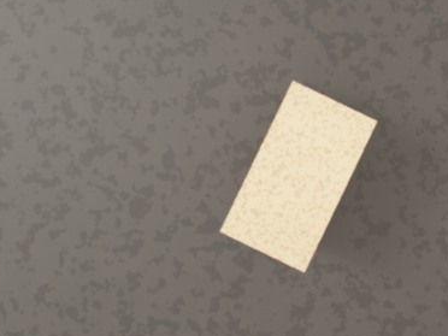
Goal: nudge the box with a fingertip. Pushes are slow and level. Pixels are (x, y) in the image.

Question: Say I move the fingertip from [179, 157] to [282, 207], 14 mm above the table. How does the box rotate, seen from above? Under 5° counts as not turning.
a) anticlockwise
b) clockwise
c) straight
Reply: a

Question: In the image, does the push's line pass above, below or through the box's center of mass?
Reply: Below it

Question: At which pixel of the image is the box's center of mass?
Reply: [301, 171]

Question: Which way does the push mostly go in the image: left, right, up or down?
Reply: right
